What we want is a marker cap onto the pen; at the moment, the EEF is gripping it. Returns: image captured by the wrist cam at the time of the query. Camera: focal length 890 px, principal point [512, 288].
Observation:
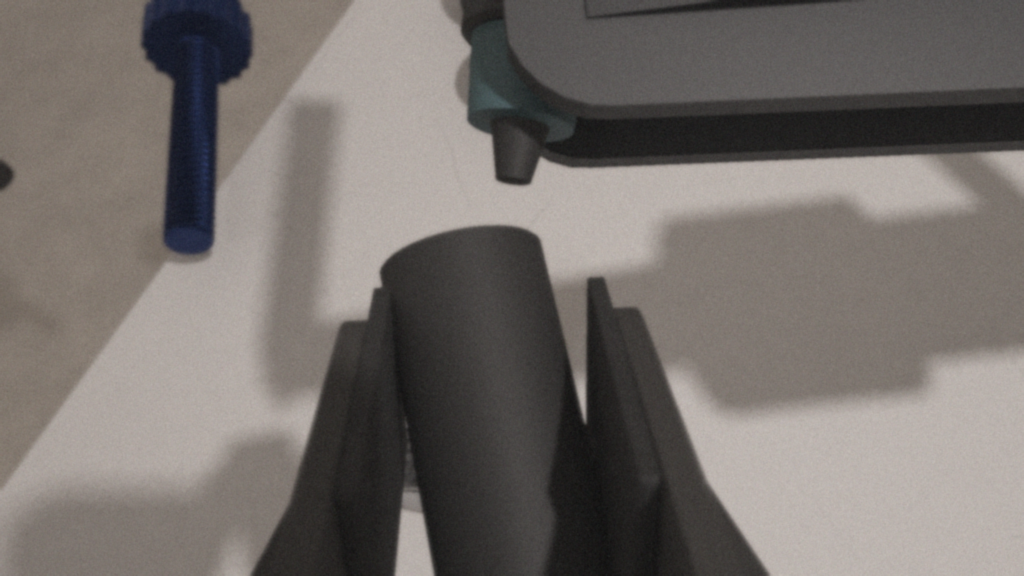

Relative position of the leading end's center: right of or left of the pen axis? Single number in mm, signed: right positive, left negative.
-4.7
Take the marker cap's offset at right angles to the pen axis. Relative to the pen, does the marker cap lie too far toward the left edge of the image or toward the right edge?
It lies too far toward the left edge.
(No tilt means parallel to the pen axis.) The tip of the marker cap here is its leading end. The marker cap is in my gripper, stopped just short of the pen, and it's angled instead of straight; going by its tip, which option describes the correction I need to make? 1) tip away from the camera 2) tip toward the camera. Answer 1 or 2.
2
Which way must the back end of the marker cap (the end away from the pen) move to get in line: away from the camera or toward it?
Away from the camera
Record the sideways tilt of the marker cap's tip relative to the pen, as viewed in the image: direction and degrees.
Left, 18°
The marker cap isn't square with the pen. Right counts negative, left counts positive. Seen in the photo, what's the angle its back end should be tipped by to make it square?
18°
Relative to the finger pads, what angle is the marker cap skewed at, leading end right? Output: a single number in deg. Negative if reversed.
-9
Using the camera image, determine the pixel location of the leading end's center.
[460, 258]
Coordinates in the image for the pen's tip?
[513, 181]
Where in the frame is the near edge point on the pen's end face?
[514, 176]
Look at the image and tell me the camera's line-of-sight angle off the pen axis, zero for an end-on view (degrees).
77°
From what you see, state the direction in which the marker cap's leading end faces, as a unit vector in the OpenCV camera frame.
[-0.21, -0.93, 0.30]
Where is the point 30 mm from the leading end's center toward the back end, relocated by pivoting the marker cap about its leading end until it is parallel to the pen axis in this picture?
[424, 537]
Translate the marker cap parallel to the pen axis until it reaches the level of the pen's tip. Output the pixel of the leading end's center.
[471, 176]
